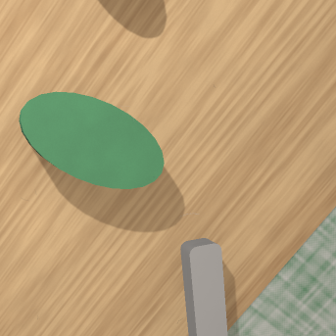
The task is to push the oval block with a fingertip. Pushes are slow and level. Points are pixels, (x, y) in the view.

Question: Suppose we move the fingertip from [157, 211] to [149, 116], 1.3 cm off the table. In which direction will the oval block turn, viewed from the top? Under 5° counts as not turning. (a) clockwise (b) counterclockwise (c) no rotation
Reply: b
